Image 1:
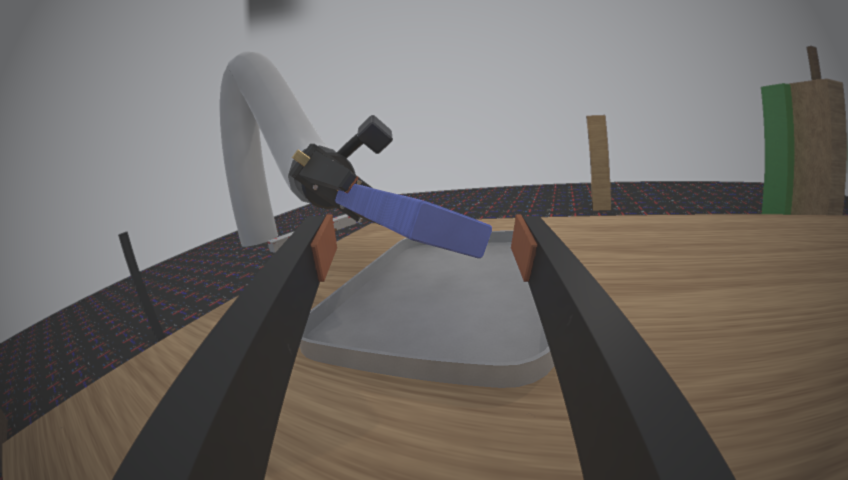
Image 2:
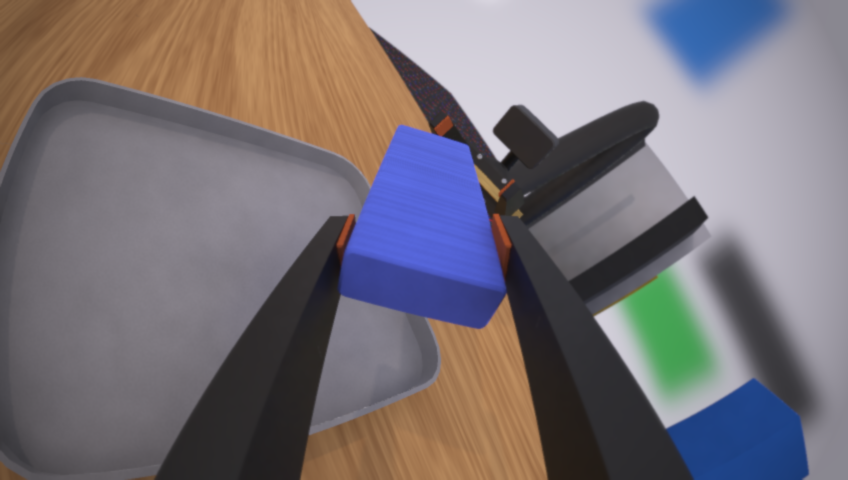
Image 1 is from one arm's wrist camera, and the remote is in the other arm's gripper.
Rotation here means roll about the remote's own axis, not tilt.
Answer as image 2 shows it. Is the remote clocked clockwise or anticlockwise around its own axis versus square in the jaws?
Clockwise

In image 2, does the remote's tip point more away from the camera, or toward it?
Away

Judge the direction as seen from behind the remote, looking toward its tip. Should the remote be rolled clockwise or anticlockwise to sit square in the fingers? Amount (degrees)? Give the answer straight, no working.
Anticlockwise, 17 deg

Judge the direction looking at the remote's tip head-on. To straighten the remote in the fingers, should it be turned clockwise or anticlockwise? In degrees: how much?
Clockwise, 17 deg
